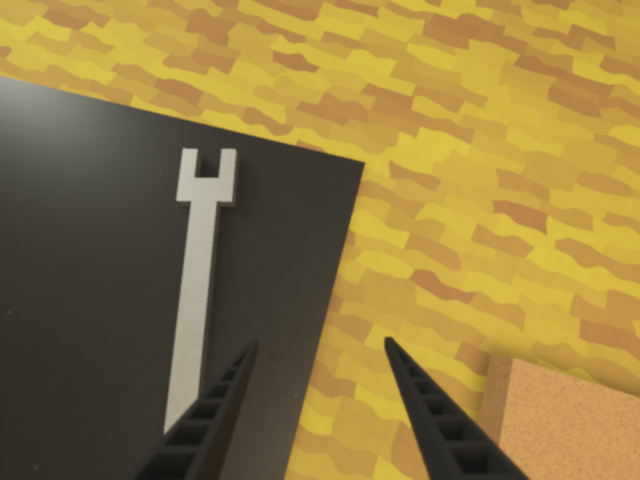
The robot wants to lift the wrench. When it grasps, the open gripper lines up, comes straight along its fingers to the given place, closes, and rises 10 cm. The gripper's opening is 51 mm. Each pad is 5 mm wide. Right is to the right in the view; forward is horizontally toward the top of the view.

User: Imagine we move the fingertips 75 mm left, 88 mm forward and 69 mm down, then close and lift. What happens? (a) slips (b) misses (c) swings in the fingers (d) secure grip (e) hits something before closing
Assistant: d

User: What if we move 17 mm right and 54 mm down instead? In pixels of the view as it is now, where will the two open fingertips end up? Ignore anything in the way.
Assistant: (305, 343) and (398, 341)

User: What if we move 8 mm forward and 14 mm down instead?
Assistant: (264, 325) and (378, 323)

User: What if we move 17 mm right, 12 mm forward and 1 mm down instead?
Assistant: (300, 314) and (422, 311)

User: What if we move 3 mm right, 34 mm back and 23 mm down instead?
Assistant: (271, 425) and (387, 423)

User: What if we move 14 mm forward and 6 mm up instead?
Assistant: (257, 308) and (385, 305)

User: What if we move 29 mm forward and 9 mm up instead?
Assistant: (257, 270) and (384, 268)

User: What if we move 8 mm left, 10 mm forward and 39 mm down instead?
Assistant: (256, 324) and (355, 322)
